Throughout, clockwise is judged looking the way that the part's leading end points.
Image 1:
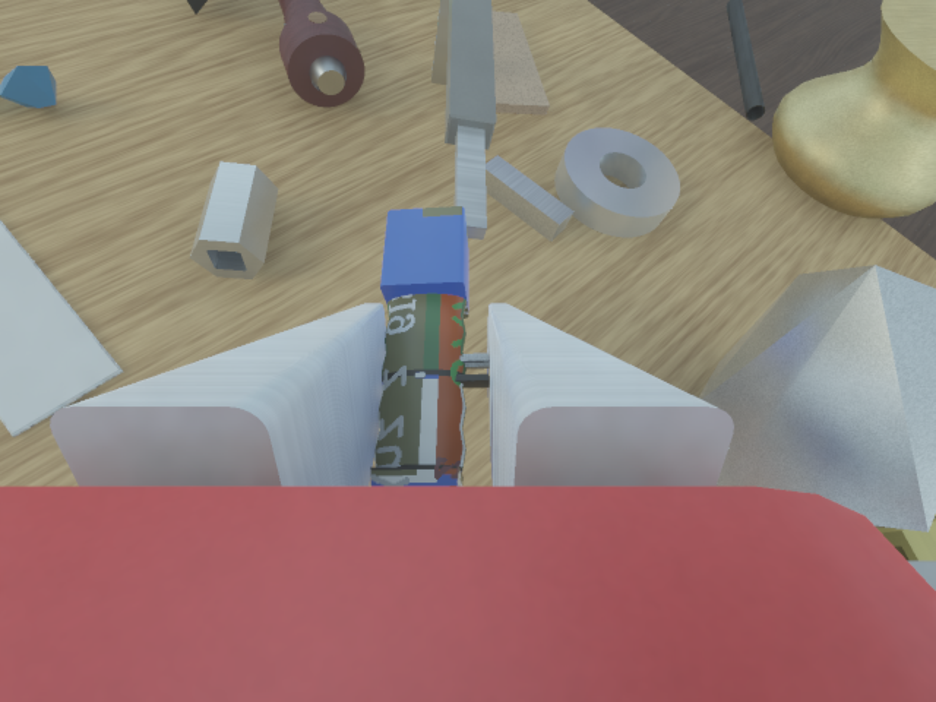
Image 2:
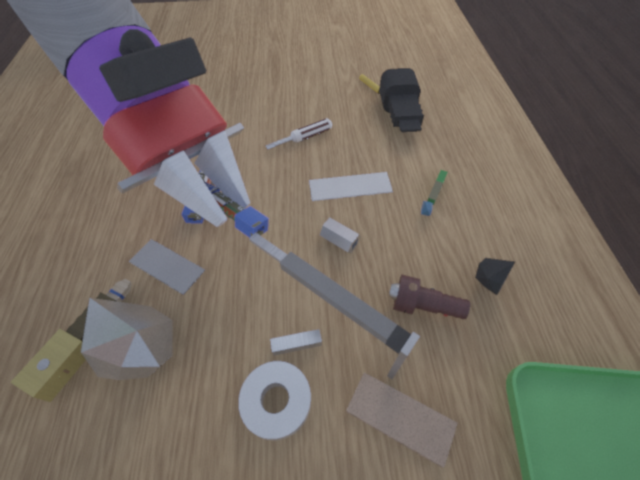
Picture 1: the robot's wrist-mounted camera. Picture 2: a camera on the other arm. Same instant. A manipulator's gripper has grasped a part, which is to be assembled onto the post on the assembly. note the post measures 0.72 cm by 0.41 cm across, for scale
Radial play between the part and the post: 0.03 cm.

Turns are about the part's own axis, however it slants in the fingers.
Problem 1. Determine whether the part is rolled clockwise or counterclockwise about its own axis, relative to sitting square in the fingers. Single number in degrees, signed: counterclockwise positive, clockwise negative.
4.6
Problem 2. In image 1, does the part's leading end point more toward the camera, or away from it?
away
